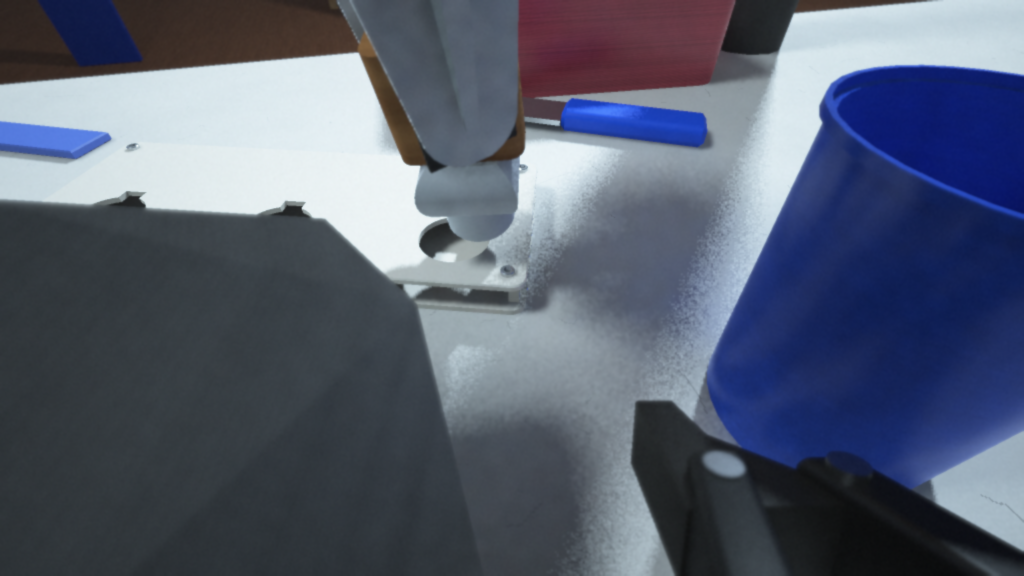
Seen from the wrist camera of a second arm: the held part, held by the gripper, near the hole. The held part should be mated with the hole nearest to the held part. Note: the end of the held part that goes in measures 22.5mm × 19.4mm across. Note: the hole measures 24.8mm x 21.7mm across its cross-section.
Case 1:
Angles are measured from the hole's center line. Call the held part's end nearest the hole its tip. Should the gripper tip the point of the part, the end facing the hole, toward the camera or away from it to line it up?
Toward the camera
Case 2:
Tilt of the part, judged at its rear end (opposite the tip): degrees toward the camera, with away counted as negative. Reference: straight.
12°
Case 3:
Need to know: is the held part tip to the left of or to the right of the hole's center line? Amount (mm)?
right, 9 mm
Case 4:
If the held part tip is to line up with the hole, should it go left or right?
left
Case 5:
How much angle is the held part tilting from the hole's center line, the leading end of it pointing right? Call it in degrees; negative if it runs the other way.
8
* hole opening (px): (454, 238)
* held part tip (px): (481, 216)
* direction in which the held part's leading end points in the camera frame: [0.11, 0.54, 0.84]
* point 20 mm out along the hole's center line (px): (448, 179)
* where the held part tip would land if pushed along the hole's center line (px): (482, 237)
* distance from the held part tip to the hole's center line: 9 mm
